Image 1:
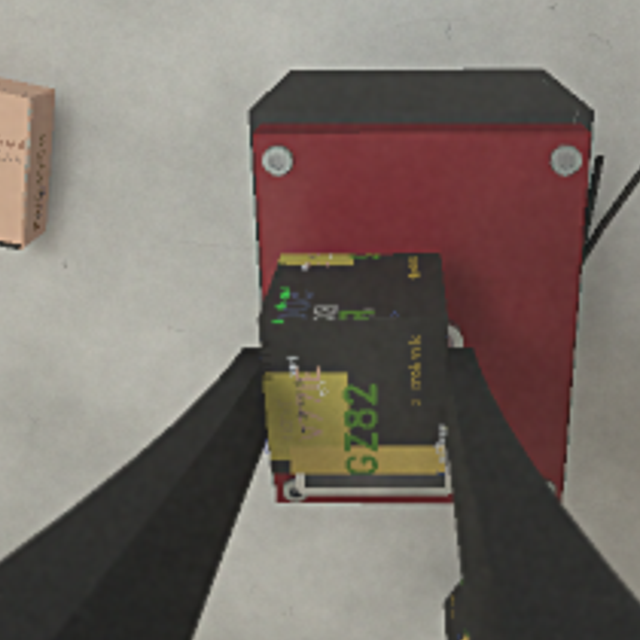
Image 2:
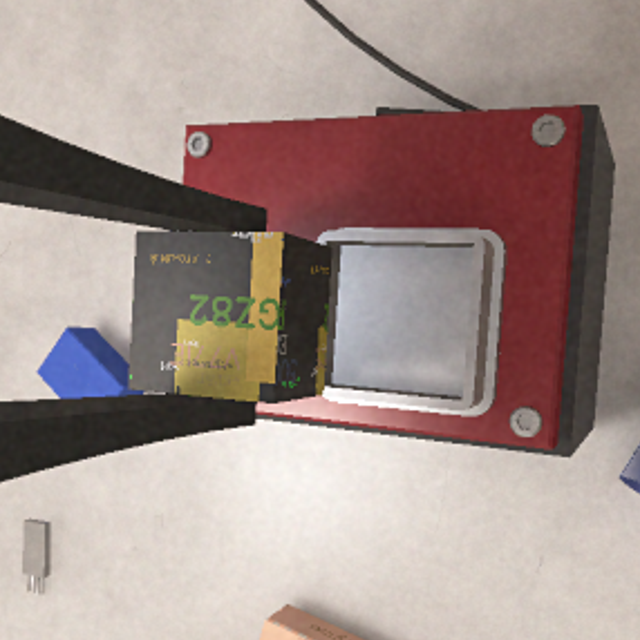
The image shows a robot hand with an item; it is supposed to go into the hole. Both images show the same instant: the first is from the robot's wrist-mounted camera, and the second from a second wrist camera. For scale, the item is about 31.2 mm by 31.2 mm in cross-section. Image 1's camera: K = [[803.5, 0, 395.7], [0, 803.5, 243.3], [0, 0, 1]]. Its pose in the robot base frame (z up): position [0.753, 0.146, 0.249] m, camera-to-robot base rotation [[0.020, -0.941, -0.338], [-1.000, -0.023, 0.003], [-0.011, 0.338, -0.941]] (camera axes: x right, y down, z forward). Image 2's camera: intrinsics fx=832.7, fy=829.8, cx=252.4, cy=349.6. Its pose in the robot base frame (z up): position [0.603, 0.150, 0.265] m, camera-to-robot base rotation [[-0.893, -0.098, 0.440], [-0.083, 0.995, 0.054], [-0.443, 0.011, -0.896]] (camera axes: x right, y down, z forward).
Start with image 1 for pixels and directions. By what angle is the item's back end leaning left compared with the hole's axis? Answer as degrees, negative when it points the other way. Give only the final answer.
0
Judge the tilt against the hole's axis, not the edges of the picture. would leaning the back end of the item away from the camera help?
no
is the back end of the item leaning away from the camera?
yes
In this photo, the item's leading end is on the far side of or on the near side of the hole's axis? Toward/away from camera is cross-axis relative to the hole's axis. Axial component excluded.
near side
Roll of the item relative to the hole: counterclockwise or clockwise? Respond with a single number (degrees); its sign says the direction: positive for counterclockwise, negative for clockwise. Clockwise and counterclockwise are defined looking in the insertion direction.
0
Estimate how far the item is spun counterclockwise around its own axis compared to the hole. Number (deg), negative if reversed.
0
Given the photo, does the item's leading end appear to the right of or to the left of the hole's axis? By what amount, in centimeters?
0.42 cm left
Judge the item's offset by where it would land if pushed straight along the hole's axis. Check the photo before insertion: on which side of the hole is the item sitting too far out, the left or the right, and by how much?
The left, 4.2 mm
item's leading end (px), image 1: (362, 324)
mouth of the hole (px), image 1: (374, 427)
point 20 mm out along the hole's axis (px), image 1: (370, 483)
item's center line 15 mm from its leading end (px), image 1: (359, 362)
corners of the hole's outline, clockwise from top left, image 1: (298, 363), (447, 363), (444, 488), (305, 487)
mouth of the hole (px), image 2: (391, 317)
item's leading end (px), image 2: (260, 317)
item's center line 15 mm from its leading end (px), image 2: (230, 315)
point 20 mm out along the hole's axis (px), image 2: (360, 315)
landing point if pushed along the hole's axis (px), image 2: (271, 318)
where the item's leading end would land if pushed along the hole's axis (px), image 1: (364, 313)
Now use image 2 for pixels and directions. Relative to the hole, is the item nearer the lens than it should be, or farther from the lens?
Farther
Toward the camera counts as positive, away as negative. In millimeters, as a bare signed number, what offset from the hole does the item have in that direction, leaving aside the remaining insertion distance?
-27.7
